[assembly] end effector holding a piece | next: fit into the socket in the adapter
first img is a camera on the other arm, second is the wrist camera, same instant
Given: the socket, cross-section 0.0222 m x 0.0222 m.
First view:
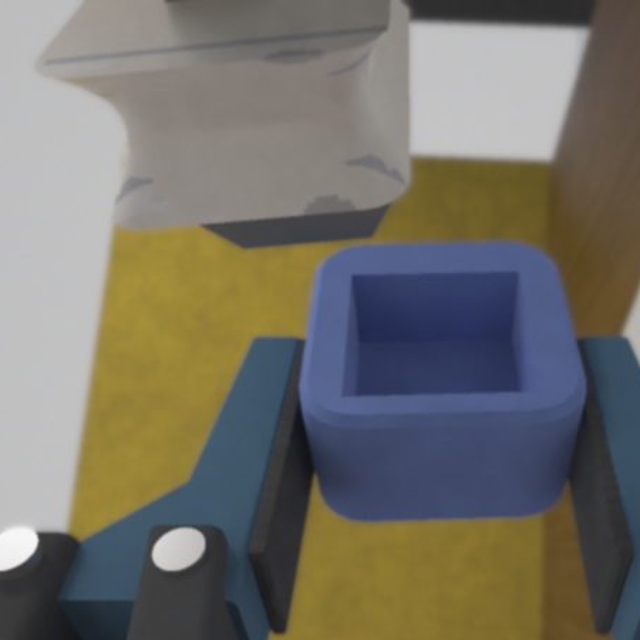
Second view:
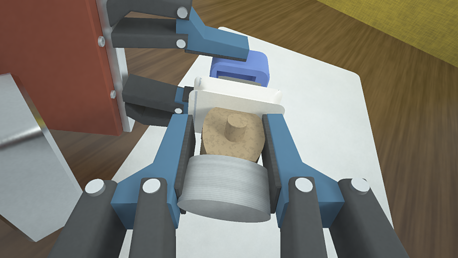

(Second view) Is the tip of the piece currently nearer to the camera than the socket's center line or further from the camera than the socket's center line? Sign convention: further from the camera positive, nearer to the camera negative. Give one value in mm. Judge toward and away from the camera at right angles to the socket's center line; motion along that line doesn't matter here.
-12.9
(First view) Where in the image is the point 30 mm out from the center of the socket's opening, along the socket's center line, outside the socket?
[438, 78]
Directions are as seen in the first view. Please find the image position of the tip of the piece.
[313, 206]
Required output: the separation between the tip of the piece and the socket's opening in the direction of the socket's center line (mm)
16.9 mm
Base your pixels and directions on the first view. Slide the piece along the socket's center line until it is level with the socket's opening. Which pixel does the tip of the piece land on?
[331, 329]
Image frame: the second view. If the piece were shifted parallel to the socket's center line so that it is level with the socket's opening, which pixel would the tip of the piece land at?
[237, 70]
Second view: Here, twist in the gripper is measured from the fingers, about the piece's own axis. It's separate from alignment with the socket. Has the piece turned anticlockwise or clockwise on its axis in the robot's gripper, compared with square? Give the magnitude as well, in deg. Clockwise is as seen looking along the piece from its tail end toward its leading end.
Clockwise, 9.2°
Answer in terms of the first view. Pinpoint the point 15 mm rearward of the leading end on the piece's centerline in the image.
[276, 61]
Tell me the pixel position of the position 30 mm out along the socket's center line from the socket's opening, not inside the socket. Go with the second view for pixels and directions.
[231, 126]
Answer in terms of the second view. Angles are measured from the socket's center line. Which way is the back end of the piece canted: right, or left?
It's canted left.
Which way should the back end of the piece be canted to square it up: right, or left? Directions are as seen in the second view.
It should be canted right.
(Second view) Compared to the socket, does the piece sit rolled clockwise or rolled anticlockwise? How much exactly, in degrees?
Clockwise, 0.5°
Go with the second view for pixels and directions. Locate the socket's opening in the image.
[233, 89]
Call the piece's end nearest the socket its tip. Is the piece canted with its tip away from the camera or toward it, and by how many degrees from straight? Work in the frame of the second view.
Tip away from the camera, 5.3°
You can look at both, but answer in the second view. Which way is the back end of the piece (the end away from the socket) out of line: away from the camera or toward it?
Toward it
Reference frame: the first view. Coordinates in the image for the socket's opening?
[438, 328]
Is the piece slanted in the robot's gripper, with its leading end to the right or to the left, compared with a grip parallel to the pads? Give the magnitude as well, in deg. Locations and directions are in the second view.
Right, 5.1°
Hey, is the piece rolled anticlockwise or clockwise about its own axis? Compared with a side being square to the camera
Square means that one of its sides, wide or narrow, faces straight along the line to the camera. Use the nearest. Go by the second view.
Clockwise
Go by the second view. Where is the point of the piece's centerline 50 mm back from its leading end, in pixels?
[228, 168]
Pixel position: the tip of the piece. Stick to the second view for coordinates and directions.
[236, 89]
